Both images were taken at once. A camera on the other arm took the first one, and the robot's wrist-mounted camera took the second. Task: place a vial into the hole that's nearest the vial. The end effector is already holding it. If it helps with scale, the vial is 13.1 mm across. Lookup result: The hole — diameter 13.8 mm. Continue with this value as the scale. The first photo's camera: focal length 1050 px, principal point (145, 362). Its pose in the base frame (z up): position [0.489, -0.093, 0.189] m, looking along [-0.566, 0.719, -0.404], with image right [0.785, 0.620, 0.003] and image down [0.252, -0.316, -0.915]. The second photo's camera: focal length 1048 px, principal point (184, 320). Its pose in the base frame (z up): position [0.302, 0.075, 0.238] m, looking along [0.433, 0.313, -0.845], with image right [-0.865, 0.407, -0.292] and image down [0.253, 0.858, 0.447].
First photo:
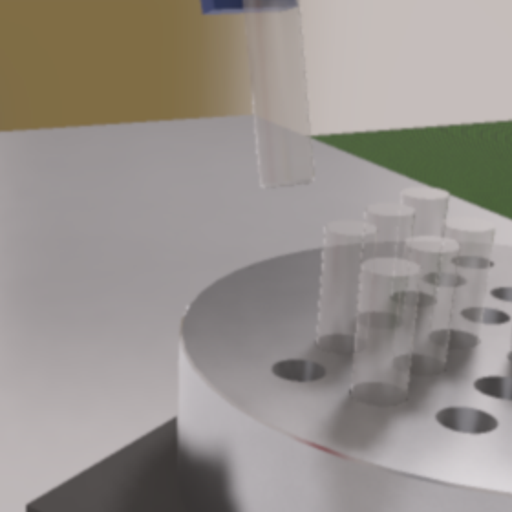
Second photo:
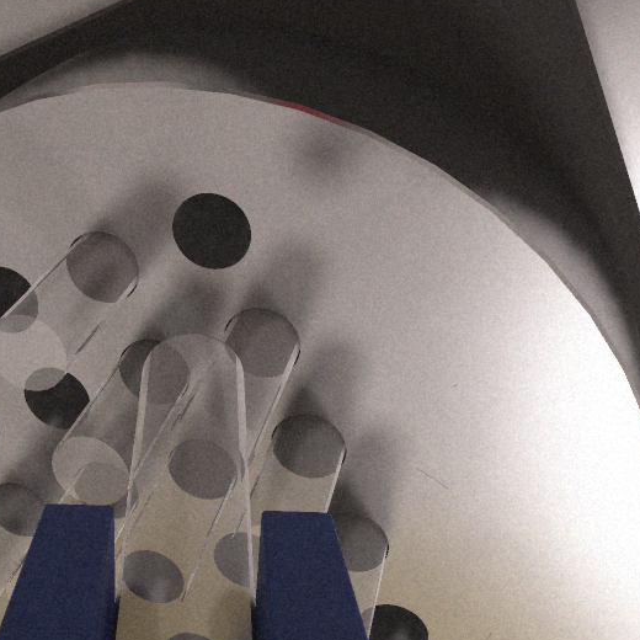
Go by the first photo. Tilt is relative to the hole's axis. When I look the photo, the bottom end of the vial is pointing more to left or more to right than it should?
right
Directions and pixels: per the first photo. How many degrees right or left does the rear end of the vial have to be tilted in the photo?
9° right.
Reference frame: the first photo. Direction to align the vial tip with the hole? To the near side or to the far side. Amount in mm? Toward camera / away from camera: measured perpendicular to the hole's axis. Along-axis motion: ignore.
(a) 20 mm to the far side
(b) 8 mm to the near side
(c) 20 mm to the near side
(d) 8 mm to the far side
b
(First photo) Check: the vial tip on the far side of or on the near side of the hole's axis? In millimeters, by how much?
8 mm to the far side
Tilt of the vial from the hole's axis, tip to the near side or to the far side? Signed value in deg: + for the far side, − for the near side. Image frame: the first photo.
-13
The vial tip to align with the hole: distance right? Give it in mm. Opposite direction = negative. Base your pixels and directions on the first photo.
6
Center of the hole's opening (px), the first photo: (298, 370)
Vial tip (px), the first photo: (287, 185)
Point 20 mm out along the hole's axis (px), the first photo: (303, 295)
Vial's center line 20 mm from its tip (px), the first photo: (280, 100)
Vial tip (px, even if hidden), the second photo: (193, 373)
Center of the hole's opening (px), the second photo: (211, 231)
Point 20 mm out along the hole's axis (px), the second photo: (175, 281)
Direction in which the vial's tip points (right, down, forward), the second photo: [0.02, -0.47, 0.88]
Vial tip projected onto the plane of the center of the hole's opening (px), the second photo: (270, 240)
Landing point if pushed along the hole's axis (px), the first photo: (277, 355)
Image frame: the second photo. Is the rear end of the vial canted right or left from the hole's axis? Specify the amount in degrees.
16 degrees right
